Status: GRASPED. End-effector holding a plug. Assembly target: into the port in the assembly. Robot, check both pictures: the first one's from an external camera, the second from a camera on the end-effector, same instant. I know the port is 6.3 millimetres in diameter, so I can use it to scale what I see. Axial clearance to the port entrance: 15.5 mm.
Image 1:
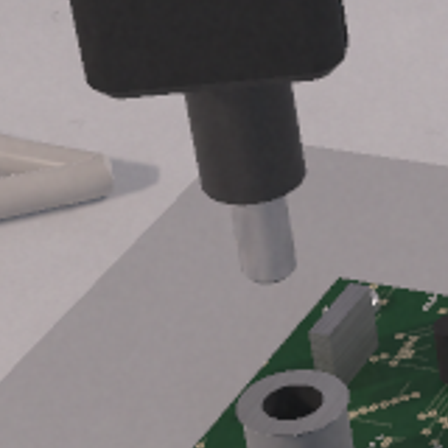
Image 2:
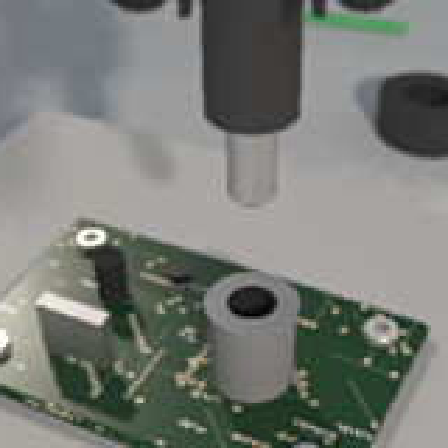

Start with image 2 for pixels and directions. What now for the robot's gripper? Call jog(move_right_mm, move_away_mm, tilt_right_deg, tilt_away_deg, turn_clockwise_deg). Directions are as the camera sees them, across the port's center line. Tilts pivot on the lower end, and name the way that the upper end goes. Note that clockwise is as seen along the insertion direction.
jog(0.0, 0.0, 0, 0, 0)
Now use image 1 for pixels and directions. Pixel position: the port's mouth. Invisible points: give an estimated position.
[292, 402]
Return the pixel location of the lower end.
[270, 273]
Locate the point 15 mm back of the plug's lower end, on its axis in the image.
[247, 141]
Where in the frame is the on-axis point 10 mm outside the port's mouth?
[278, 320]
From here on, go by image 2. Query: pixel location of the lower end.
[252, 196]
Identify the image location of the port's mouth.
[252, 302]
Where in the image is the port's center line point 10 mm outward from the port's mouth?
[252, 236]
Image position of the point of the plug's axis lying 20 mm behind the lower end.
[252, 32]
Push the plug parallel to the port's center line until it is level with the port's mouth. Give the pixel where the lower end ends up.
[252, 302]
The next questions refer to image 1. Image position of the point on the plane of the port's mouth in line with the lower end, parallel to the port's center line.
[292, 402]
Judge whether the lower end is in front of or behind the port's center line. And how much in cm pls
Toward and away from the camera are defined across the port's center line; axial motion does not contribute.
0.0 cm
